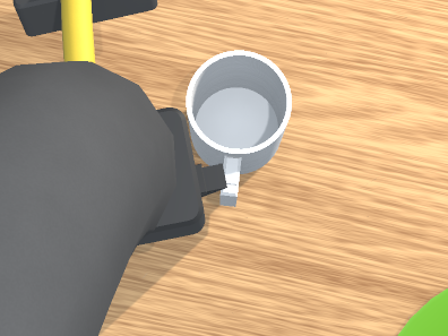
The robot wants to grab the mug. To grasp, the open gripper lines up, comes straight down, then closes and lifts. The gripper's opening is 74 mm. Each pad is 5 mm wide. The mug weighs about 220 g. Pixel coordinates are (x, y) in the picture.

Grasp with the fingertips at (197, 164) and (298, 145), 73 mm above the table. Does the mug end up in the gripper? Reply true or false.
true
